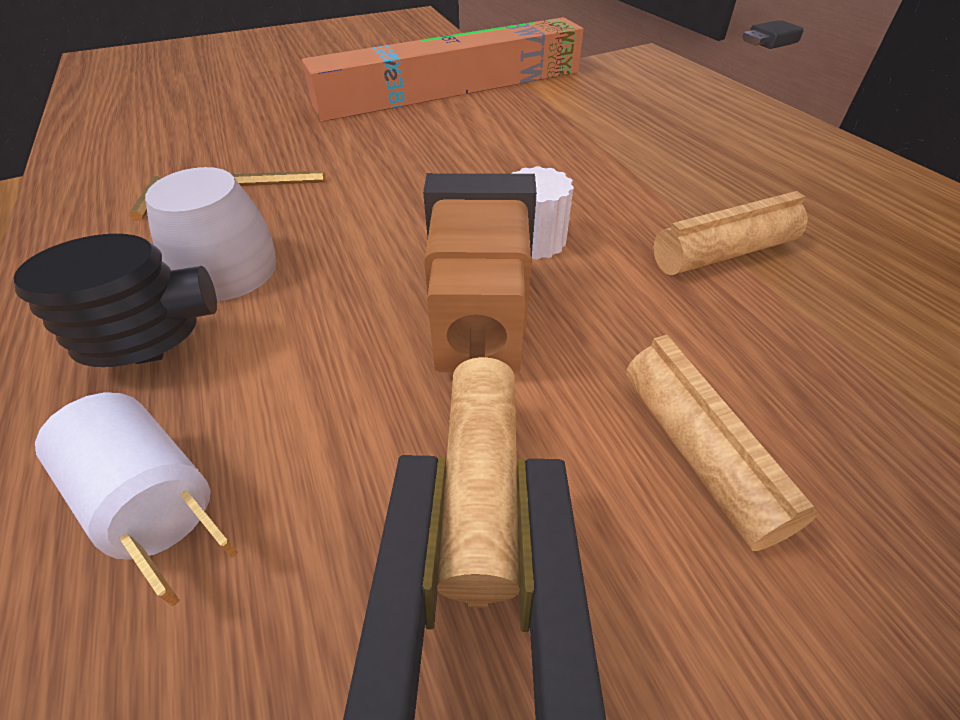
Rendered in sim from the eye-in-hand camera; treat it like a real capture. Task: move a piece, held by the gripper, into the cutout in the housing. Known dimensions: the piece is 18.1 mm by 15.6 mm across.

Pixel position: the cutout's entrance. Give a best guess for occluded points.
[476, 336]

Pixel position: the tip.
[483, 378]

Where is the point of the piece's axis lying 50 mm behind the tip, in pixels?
[478, 579]

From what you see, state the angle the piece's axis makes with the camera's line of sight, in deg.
50°

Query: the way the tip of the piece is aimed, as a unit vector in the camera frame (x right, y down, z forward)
[0.02, -0.74, 0.67]

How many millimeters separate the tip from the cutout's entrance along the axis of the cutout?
11 mm

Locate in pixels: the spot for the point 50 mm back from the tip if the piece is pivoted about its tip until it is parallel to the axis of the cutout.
[478, 579]

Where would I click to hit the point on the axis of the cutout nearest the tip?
[475, 367]

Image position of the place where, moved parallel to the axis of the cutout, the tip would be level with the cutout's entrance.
[484, 347]

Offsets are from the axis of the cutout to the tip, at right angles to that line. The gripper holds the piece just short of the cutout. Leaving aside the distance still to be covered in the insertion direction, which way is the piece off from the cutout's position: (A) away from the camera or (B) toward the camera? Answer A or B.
A

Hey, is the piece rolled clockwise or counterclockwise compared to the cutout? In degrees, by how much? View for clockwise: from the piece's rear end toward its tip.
clockwise, 1°

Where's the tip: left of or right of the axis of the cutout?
right

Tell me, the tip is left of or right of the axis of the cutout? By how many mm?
right, 2 mm
